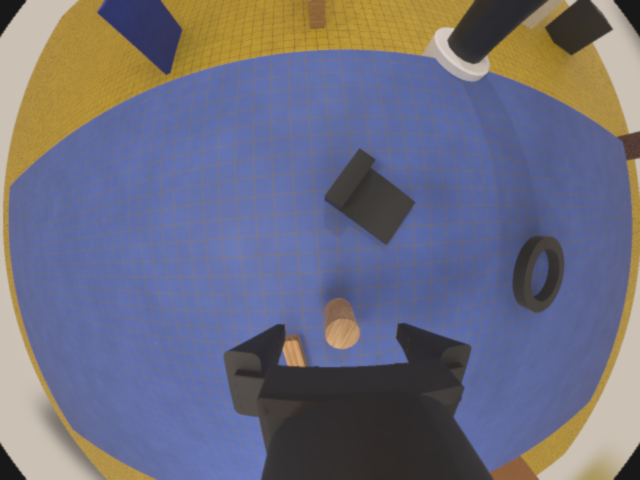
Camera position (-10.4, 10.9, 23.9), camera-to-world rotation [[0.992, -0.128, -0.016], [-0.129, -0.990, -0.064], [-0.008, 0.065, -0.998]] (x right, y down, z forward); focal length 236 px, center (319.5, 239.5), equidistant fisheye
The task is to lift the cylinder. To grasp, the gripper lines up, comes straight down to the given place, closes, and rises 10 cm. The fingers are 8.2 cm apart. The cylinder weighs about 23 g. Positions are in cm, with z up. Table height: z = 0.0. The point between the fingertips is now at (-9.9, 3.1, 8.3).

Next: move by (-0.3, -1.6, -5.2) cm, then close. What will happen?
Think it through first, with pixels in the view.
Open fingertips: (292, 323) and (378, 323)
Their height above the table: 3.1 cm
Way in: clear.
The fingers overlap it by 2.6 cm from their tips.
Width at the pads: 2.8 cm
Once gripped, the pads press on it head-on.
Weight: about 23 g
Center of mass: (340, 321), 0.3 cm horizontally from the middle of where it's gripped
The pads can hold that.
Answer: It's held firmly, and lifts cleanly.

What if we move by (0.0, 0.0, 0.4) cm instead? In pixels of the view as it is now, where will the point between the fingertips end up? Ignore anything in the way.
(342, 335)

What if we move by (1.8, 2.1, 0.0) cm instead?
(364, 303)
